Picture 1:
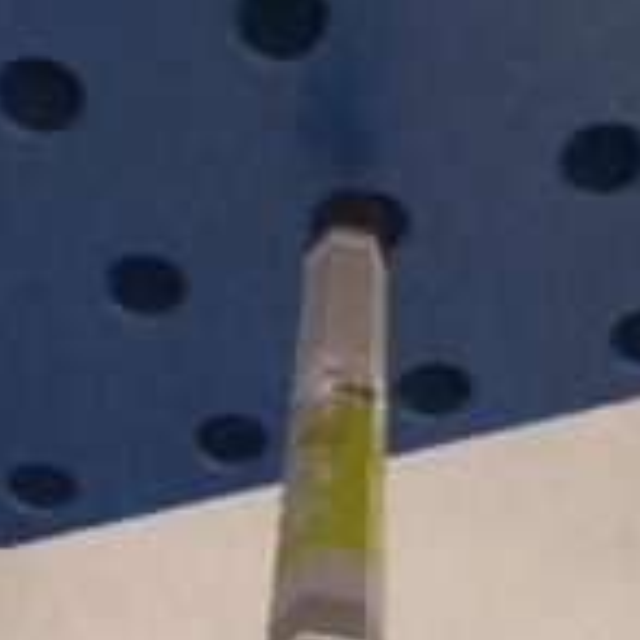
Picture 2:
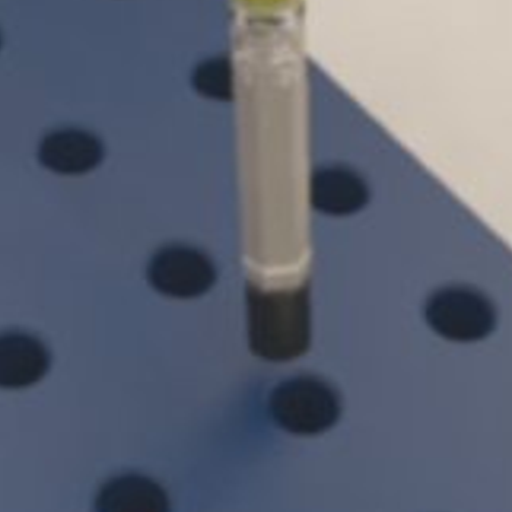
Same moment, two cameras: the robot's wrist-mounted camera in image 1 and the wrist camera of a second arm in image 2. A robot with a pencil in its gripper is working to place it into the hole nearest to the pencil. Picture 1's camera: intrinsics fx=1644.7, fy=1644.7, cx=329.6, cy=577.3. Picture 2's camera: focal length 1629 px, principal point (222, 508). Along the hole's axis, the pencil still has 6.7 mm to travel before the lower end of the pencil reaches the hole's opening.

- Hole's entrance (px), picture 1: (366, 229)
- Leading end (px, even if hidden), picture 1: (348, 221)
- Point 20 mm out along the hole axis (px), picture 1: (367, 327)
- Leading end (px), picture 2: (279, 347)
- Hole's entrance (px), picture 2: (303, 402)
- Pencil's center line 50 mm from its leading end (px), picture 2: (268, 49)
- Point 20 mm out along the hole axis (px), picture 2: (317, 321)
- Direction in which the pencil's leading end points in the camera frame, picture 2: [0.05, 0.74, 0.67]
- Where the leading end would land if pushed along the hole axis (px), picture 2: (275, 373)
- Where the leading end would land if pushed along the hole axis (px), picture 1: (348, 189)

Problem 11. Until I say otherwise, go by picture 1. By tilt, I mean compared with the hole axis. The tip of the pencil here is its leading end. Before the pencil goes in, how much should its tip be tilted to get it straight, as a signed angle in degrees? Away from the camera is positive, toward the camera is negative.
-17°

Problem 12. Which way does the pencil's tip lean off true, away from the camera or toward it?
Away

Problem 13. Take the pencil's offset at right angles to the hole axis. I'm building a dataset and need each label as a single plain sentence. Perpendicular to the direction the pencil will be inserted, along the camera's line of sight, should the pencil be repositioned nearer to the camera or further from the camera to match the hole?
It should be repositioned further from the camera.
